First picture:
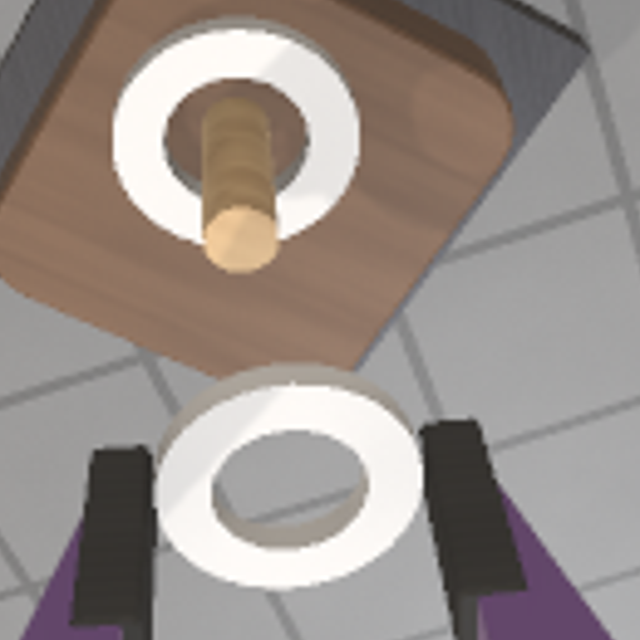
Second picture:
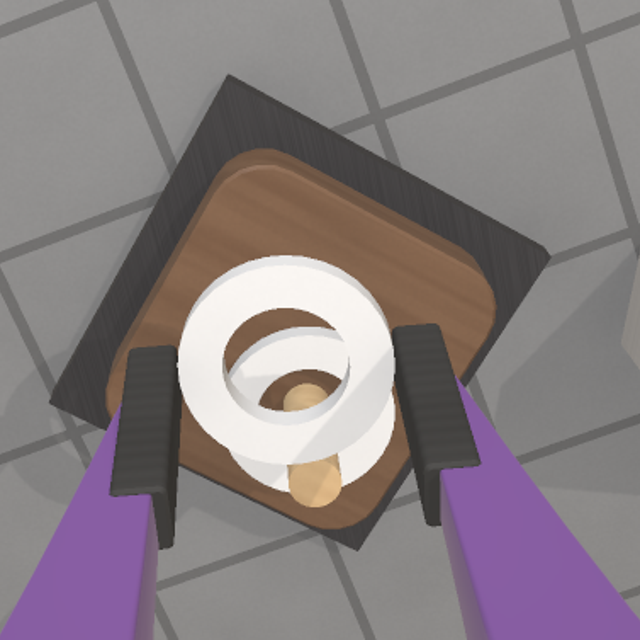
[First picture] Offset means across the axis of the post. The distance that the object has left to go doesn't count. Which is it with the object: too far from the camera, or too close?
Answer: Too far from the camera, 27 mm.
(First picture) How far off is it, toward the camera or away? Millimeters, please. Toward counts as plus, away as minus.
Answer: -27 mm
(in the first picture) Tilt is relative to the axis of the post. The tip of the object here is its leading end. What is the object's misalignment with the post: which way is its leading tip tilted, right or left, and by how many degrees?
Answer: Left, 3 degrees
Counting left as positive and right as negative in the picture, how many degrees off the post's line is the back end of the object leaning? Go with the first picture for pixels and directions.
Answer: -3°
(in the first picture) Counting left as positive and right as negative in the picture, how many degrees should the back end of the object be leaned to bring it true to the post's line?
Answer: 3°
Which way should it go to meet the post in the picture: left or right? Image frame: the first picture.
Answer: Left
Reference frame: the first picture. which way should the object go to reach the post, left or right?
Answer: left
